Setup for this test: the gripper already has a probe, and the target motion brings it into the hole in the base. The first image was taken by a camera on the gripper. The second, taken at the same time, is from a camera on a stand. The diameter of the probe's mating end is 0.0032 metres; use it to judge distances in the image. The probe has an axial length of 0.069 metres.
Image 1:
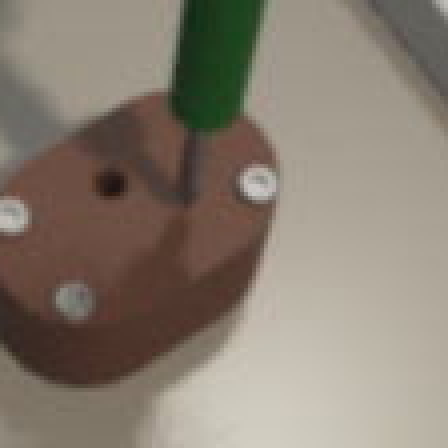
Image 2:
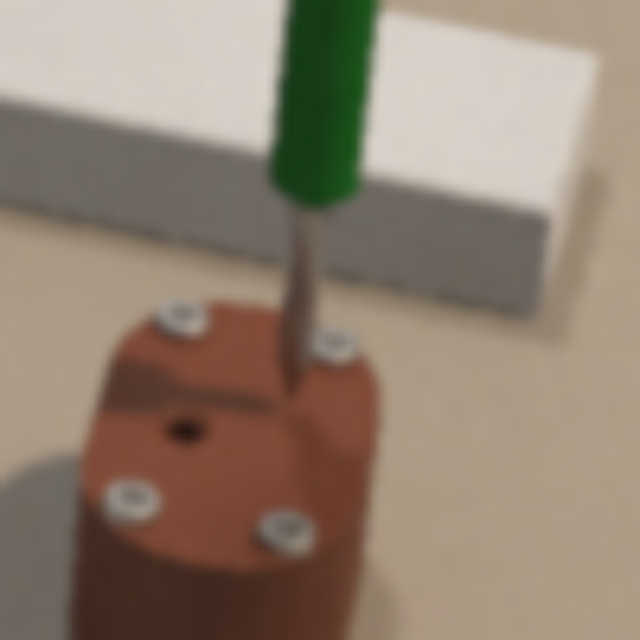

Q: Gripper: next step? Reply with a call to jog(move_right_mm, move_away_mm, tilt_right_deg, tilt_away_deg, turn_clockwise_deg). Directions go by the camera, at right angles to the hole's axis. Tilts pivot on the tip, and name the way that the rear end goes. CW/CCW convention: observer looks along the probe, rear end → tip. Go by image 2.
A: jog(-9.0, -4.3, 0, 0, 0)
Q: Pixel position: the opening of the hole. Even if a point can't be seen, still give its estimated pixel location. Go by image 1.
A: (110,181)
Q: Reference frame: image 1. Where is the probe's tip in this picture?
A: (186,208)
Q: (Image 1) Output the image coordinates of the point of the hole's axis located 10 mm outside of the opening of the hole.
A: (114,139)
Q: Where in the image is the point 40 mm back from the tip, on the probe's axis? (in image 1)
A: (221,15)
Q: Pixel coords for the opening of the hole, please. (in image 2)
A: (184,426)
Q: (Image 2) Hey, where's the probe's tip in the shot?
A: (290,400)
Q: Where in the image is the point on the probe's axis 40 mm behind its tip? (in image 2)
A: (329,28)
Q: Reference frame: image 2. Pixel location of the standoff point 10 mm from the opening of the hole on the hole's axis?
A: (192,335)
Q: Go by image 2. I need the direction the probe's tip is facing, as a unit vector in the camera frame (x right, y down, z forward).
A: [0.00, 0.88, 0.47]
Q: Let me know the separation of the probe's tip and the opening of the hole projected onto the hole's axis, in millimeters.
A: 1.0 mm
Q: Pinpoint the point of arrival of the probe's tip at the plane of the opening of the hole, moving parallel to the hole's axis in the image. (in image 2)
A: (289,409)
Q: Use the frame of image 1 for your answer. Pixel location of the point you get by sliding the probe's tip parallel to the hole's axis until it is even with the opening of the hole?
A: (185,212)
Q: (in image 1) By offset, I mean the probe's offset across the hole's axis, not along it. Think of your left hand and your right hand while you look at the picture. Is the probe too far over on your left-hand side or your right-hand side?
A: It's too far over on the right-hand side.
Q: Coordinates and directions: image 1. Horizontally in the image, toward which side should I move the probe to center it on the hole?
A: The left.
